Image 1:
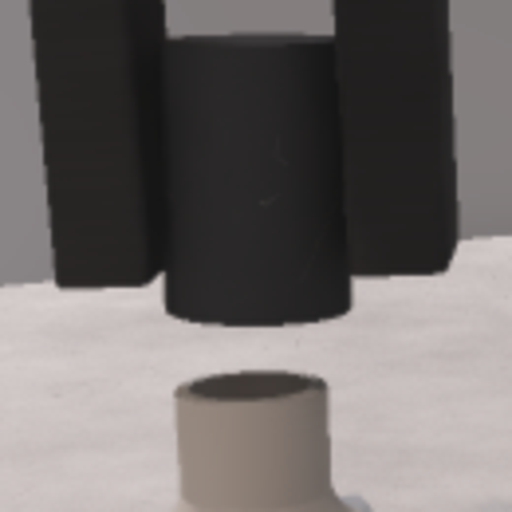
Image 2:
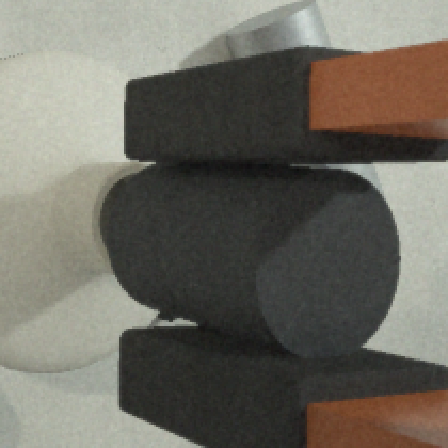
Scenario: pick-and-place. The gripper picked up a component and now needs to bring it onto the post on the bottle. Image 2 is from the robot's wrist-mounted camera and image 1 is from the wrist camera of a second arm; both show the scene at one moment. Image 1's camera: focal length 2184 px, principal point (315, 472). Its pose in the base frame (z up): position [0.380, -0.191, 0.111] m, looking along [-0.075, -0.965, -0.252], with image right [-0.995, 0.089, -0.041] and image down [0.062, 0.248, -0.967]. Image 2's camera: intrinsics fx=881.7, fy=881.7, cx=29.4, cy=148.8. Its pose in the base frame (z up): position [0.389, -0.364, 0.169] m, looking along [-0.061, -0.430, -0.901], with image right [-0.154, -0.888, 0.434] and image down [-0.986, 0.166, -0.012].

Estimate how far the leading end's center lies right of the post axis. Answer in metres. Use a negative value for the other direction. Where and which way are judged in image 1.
+0.0013
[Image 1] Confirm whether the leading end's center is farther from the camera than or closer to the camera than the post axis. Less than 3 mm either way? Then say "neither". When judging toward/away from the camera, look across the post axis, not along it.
neither
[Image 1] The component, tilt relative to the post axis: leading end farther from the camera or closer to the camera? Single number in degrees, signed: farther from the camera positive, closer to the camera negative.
-0.2
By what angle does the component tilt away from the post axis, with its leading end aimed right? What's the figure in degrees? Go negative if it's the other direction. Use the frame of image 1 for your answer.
-2.0
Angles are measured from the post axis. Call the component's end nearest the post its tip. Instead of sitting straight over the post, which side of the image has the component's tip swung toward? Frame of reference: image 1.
Left
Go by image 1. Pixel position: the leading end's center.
(258, 310)
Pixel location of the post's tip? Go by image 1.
(250, 385)
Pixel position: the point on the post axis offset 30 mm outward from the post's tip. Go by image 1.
(237, 118)
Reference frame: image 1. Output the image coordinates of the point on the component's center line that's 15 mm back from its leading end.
(256, 175)
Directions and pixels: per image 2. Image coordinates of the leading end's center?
(170, 234)
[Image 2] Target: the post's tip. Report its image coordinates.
(141, 220)
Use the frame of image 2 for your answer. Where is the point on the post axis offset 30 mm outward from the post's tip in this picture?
(281, 236)
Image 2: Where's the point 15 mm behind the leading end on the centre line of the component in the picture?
(242, 248)
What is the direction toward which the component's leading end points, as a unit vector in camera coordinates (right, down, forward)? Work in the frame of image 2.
[-0.44, -0.02, 0.90]
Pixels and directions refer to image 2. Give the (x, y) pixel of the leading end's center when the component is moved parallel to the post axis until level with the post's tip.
(136, 230)
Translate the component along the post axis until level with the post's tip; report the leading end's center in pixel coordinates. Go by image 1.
(262, 386)
